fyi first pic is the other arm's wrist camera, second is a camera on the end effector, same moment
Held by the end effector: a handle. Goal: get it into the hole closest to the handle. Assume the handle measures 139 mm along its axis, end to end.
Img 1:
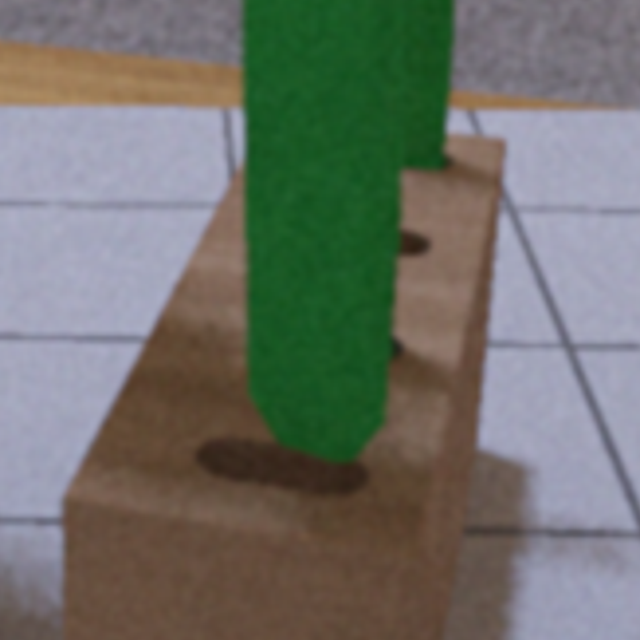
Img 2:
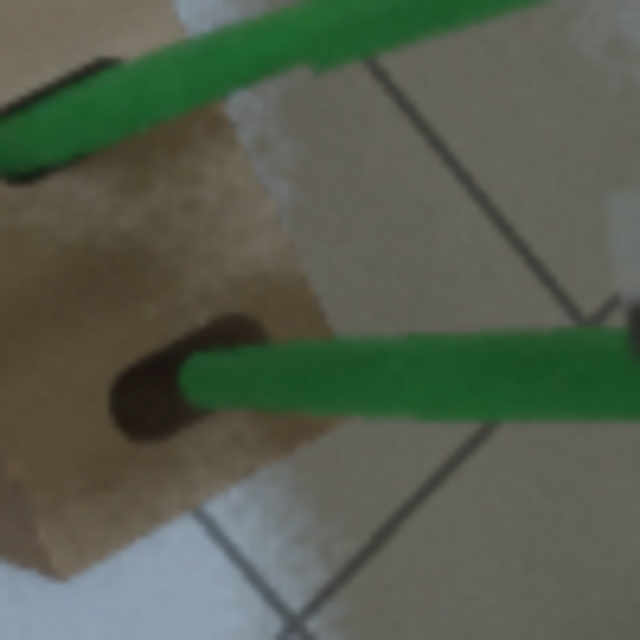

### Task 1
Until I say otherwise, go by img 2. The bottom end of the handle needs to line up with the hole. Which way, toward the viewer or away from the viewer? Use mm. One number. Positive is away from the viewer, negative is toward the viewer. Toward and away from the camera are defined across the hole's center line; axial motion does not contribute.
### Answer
-3.2

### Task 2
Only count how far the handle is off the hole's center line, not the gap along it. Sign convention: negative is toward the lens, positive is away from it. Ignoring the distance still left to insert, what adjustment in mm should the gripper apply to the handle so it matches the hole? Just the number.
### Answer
-3.2

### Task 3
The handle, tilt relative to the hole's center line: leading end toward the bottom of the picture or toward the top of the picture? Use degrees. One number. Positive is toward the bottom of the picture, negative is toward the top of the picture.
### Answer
0

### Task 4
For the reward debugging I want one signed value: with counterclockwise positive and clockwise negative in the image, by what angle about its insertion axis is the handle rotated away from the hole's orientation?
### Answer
-21°

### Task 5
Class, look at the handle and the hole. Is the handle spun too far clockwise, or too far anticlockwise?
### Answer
clockwise

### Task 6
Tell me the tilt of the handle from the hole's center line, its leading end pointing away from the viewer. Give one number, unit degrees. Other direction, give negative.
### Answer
+4
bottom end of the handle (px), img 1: (315, 446)
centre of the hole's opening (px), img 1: (281, 466)
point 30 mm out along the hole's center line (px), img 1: (296, 147)
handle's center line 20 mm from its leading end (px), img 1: (315, 229)
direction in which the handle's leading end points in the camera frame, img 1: [0.06, 0.93, 0.36]
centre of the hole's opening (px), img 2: (191, 378)
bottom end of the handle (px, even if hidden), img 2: (243, 373)
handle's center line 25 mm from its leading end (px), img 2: (359, 373)
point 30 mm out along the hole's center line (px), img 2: (350, 384)
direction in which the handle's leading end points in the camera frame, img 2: [-0.17, 0.05, 0.98]
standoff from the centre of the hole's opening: 3.2 mm
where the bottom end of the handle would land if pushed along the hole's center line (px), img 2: (228, 372)
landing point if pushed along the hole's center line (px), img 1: (314, 478)

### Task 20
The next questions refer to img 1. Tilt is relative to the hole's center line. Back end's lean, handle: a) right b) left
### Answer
b

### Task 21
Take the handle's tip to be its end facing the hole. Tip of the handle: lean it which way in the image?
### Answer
Left

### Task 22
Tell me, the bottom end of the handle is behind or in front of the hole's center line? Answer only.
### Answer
in front
